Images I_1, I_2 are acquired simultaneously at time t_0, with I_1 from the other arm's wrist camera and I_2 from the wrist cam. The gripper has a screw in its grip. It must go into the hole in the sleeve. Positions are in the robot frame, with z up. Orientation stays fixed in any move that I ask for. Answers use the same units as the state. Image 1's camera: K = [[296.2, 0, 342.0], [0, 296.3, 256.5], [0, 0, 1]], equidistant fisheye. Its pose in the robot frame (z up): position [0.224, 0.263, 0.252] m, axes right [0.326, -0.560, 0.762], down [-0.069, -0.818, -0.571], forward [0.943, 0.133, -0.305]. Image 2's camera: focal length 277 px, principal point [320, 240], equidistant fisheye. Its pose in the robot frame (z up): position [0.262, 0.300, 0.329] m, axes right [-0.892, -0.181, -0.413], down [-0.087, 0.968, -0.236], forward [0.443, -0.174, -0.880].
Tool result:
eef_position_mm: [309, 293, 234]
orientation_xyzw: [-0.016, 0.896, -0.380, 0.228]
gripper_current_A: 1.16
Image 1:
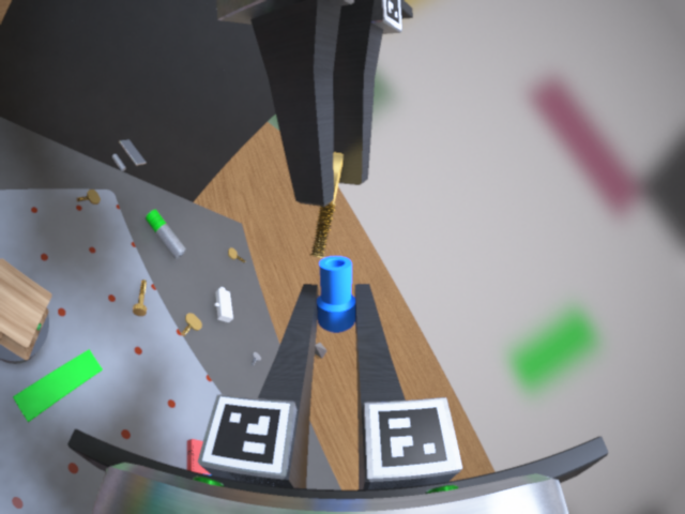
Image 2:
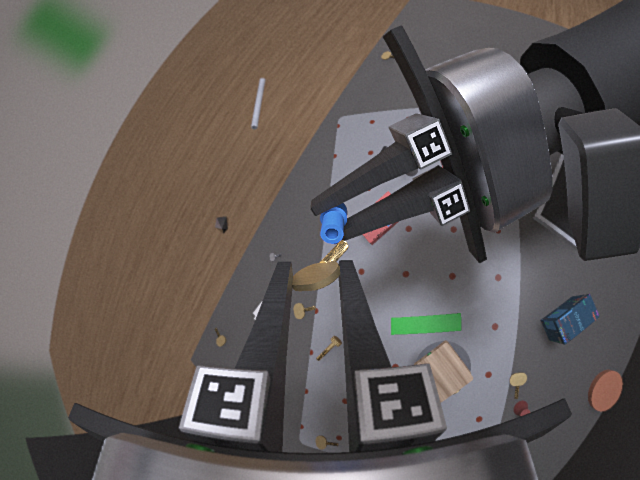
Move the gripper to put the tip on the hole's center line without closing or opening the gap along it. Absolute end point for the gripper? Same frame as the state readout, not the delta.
[314, 292, 238]
